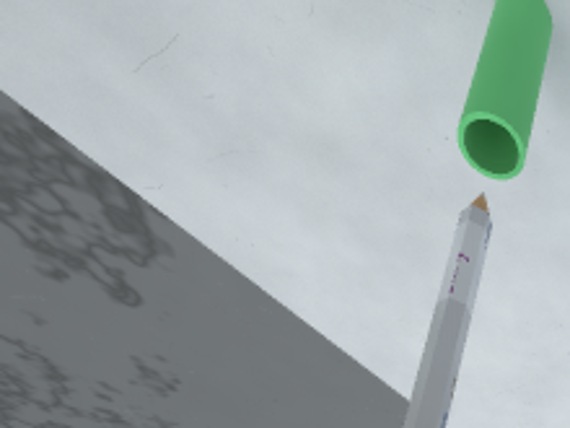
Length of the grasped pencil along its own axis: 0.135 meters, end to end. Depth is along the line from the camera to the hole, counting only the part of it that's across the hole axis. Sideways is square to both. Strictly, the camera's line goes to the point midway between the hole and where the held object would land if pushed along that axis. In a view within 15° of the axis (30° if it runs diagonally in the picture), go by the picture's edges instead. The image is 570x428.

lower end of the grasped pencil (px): x=483, y=194
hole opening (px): x=491, y=147
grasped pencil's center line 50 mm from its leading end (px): x=449, y=329
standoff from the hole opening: 19 mm
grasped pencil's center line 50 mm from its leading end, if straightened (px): x=449, y=329
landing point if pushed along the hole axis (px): x=493, y=152
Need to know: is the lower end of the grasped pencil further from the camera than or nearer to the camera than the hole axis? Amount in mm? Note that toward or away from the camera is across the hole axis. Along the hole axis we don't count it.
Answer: further, 1 mm
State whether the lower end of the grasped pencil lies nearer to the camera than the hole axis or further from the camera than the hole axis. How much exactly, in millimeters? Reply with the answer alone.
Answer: further, 1 mm
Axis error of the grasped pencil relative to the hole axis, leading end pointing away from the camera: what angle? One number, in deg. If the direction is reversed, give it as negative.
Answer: 0
